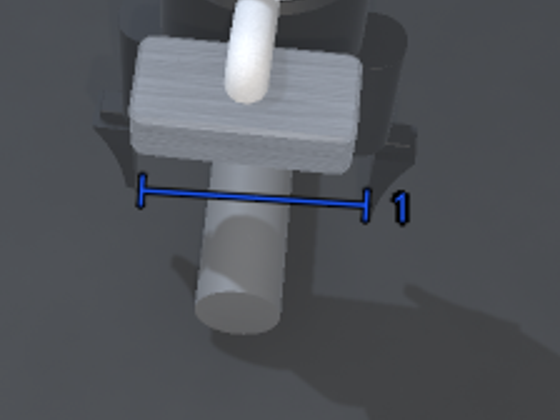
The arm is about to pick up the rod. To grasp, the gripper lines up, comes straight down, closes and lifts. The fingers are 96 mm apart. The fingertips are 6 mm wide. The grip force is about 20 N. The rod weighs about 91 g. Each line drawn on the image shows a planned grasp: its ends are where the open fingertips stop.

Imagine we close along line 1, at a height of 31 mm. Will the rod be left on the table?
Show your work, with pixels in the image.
Open fingertips: (141, 190) and (366, 205)
Way in: clear.
The fingers overlap it by 5 mm from their tips.
They meet a corner or a slope.
That's too steep for friction to hold.
Answer: Yes
